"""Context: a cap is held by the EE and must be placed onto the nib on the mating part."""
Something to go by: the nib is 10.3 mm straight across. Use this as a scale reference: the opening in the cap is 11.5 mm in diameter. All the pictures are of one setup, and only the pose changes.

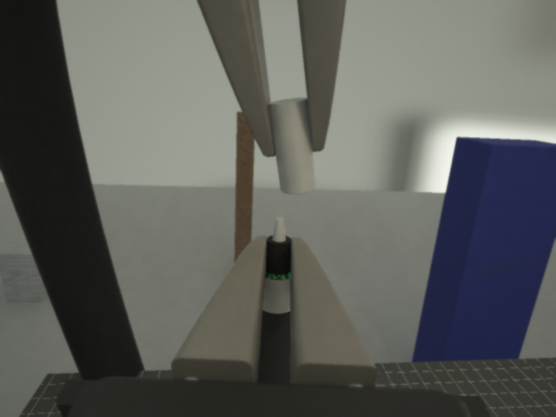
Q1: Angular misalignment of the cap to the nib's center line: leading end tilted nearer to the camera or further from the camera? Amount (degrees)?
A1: Further, 4°

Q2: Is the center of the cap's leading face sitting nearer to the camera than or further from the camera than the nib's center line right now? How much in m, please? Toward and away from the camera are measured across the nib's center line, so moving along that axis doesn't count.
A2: Further, 0.0027 m
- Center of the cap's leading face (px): (298, 188)
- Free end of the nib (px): (279, 218)

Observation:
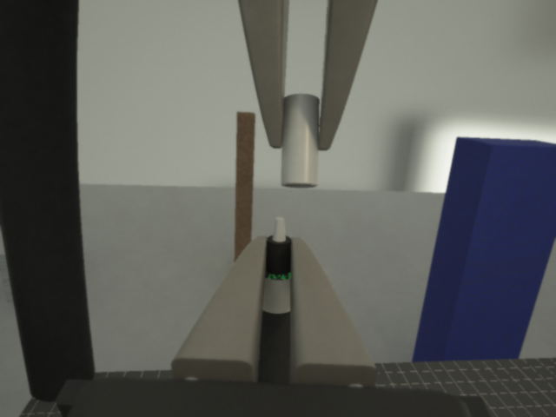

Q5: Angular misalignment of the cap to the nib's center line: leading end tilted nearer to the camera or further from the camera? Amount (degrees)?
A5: Nearer, 21°

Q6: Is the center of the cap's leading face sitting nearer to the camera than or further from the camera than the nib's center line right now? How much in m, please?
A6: Nearer, 0.0007 m
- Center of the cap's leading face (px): (299, 185)
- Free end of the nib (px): (279, 218)

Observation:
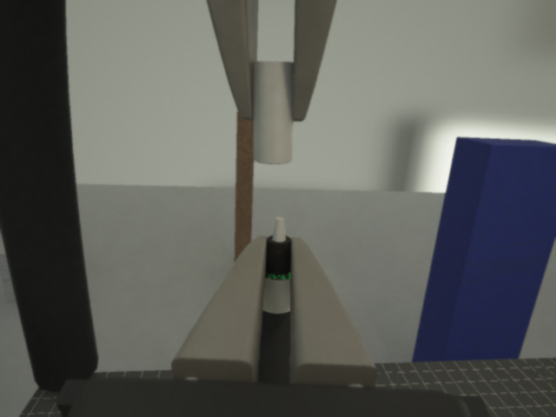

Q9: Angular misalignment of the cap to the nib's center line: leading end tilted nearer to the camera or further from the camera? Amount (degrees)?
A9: Further, 2°

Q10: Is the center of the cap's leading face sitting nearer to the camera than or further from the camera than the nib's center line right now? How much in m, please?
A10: Nearer, 0.0036 m
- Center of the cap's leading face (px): (272, 160)
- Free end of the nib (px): (279, 218)

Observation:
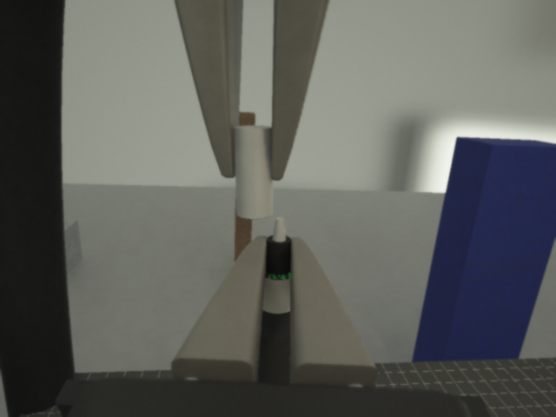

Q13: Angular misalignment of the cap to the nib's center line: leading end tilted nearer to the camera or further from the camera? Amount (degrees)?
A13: 0°

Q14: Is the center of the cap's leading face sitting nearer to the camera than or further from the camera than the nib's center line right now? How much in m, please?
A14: Nearer, 0.0003 m
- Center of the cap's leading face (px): (254, 213)
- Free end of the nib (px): (279, 218)

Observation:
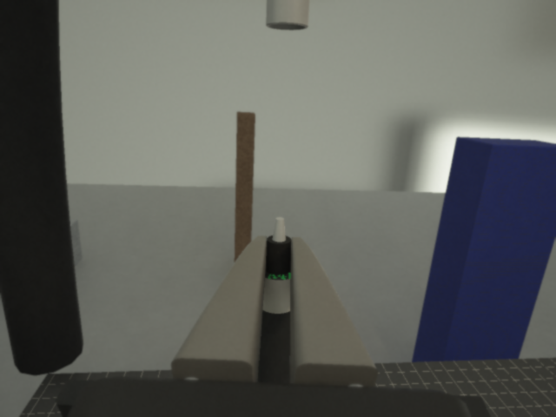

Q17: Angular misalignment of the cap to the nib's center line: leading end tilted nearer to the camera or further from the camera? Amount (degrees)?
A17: 0°

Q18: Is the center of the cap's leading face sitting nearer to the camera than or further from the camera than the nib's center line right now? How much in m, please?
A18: Nearer, 0.0021 m
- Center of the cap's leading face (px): (287, 27)
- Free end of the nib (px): (279, 218)

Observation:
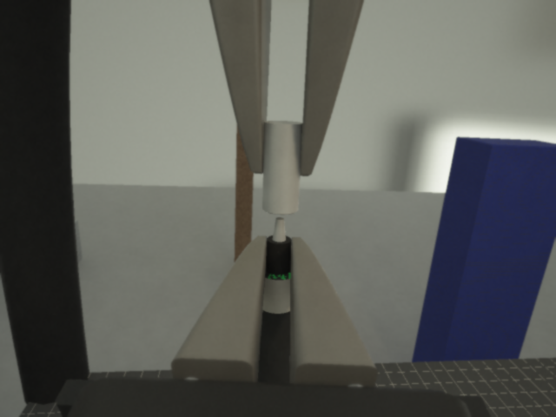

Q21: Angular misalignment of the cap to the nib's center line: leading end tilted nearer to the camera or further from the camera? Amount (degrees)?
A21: 0°

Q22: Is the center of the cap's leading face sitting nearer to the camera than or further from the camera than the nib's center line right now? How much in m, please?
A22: 0.0000 m
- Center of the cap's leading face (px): (280, 209)
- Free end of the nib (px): (279, 218)

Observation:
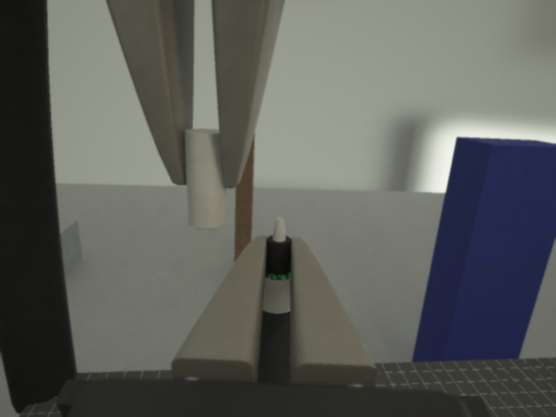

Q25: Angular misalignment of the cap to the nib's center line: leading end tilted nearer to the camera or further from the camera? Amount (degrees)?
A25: 0°

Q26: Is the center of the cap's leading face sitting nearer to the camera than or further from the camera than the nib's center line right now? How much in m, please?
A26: Nearer, 0.0069 m
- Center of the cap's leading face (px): (207, 222)
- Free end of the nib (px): (279, 218)

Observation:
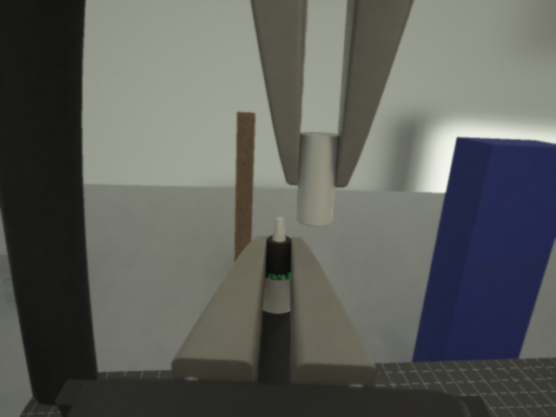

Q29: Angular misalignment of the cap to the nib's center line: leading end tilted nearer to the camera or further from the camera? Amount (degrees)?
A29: 0°

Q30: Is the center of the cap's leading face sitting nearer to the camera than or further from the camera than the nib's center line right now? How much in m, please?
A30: Nearer, 0.0005 m
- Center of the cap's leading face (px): (313, 220)
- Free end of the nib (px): (279, 218)
